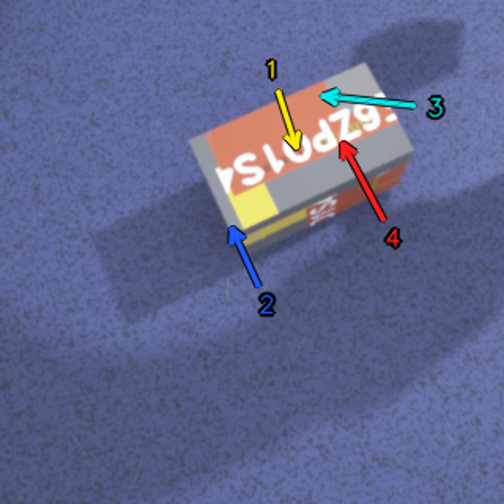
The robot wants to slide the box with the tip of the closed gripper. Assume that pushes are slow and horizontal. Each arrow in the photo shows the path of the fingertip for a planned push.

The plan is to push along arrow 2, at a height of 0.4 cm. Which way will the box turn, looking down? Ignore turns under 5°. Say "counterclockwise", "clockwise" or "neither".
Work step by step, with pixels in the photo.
The push goes from (258, 285) to (232, 228).
In the photo, it goes mostly up.
The center of mass is at (301, 164). Projected to the push's height, it's at (302, 178).
The push's line passes left of the center of mass.
Pushing up, left of the center of mass, turns it clockwise.
Answer: clockwise
